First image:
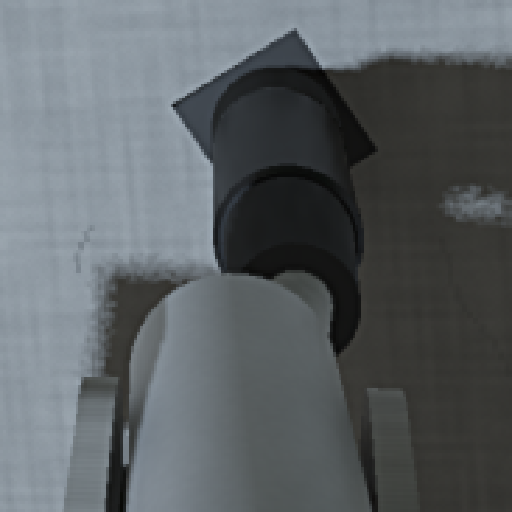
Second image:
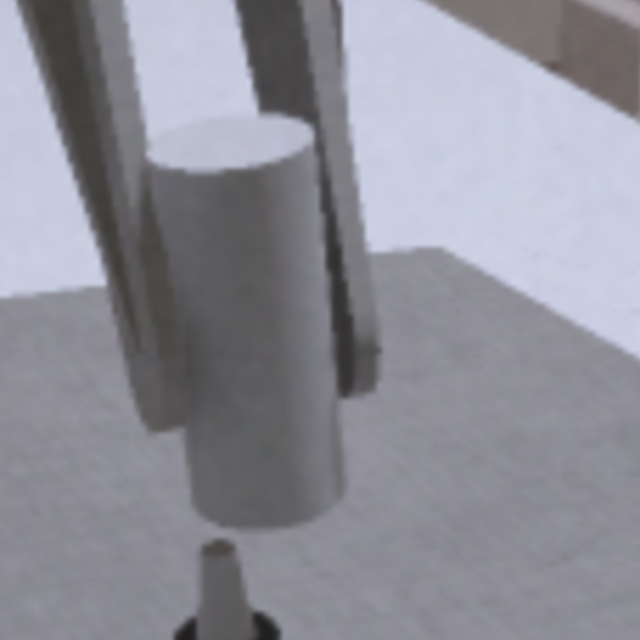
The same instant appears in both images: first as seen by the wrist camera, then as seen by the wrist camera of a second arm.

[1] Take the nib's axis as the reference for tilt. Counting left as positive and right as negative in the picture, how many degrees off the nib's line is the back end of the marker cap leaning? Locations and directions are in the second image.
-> 2°
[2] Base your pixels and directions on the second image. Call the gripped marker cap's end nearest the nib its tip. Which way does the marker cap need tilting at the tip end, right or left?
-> Left
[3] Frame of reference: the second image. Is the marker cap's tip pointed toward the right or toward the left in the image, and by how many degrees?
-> Toward the right, 2°
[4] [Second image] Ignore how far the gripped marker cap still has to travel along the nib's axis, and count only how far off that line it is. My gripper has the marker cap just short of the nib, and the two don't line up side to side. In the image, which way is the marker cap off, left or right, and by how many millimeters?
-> Right, 6 mm
